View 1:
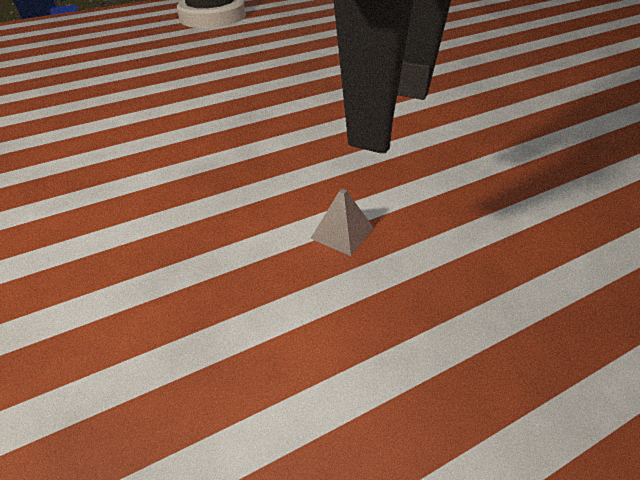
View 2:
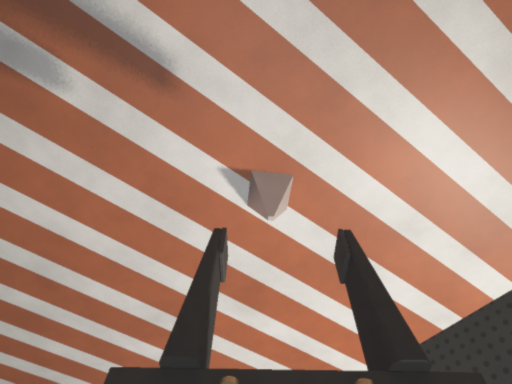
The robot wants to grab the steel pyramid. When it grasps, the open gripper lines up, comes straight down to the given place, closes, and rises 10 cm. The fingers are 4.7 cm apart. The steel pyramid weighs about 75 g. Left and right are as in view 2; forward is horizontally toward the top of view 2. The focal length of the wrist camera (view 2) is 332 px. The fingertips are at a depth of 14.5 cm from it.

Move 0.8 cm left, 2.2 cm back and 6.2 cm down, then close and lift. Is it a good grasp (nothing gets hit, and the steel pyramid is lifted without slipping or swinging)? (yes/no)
yes

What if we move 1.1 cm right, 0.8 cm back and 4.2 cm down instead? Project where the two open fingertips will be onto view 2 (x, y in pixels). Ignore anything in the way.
(253, 202) and (338, 203)

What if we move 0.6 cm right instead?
(241, 241) and (348, 243)

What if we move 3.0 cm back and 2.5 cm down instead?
(233, 254) and (319, 255)

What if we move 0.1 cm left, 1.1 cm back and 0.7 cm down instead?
(227, 251) and (327, 252)

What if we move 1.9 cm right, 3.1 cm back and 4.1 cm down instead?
(267, 237) and (347, 238)

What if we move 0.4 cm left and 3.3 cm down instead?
(224, 200) and (315, 200)

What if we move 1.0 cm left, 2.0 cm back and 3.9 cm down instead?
(217, 223) and (300, 224)
